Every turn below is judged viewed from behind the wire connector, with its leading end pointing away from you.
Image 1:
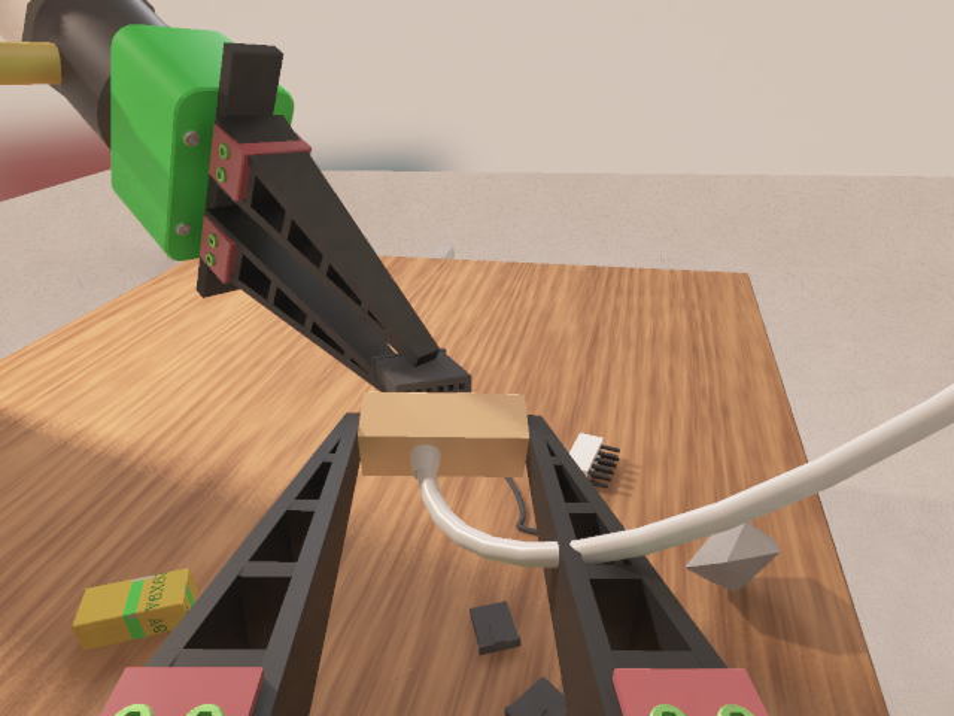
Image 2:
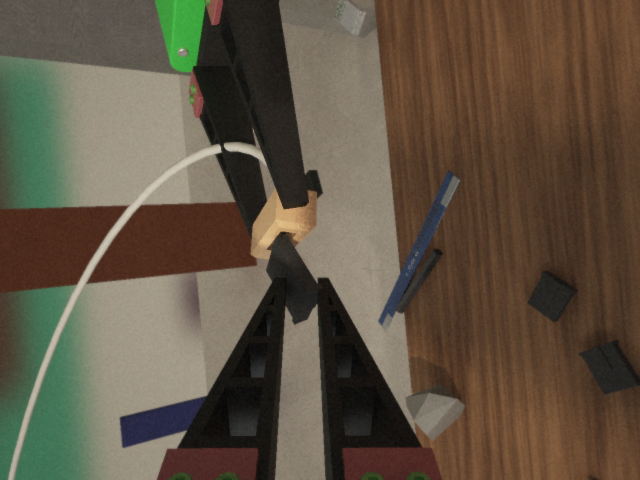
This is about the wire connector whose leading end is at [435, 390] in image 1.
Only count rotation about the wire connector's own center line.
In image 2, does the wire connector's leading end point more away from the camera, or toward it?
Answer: away
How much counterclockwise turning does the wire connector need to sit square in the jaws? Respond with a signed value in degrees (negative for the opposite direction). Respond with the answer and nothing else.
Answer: 14
